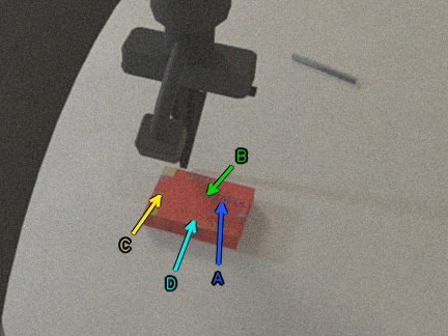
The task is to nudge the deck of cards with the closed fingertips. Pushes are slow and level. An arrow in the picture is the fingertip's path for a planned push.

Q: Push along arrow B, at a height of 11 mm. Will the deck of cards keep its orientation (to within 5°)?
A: Yes
